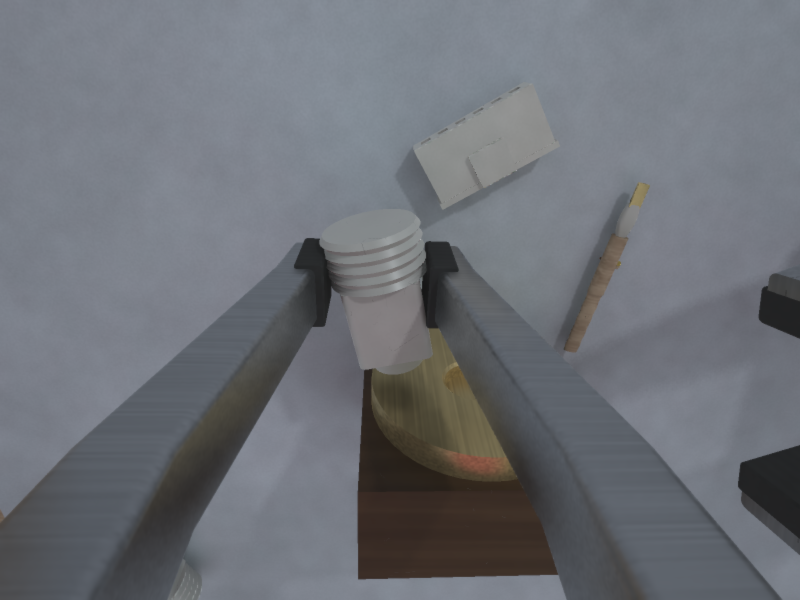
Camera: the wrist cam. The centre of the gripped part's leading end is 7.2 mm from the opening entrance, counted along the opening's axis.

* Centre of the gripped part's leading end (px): [399, 358]
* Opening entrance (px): [473, 379]
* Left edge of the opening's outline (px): [445, 376]
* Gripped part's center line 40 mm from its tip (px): [371, 237]
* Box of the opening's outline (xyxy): [445, 362, 502, 398]
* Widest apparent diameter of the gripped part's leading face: 51 px
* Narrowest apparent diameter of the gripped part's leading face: 29 px
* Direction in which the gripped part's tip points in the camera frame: [0.18, 0.88, 0.44]
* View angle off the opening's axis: 53°
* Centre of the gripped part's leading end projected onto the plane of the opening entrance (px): [398, 377]
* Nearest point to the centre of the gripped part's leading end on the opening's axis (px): [476, 360]
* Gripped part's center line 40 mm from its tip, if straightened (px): [404, 235]
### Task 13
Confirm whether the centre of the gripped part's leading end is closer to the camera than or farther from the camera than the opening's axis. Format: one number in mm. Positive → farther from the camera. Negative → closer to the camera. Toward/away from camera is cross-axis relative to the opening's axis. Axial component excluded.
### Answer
-3
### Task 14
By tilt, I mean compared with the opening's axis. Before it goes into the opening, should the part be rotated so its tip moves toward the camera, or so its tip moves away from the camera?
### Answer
It should be rotated so its tip moves toward the camera.
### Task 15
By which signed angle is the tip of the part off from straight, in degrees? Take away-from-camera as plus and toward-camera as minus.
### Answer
+2°
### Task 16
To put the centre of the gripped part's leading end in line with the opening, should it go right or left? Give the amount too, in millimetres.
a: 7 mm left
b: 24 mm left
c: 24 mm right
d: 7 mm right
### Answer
c
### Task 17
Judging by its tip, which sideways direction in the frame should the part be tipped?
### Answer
Left
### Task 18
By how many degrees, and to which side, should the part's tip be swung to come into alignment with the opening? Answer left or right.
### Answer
13 degrees, left
